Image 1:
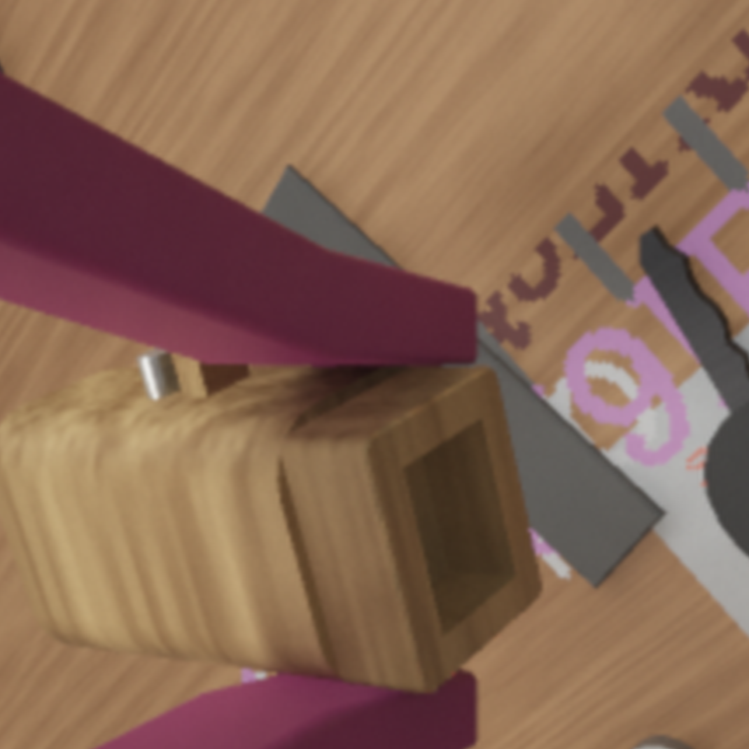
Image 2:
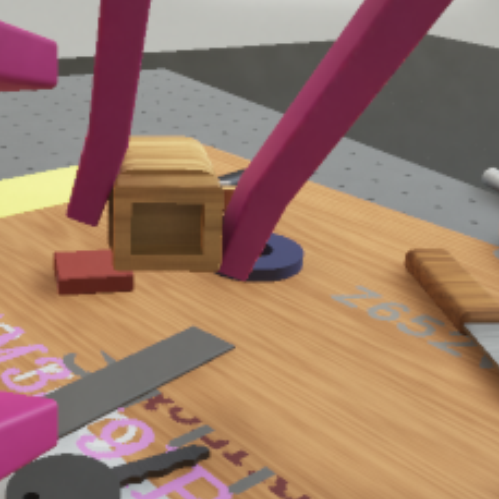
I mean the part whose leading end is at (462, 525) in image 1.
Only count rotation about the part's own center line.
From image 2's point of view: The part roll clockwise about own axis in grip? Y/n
No

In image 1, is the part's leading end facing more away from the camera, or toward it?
Toward
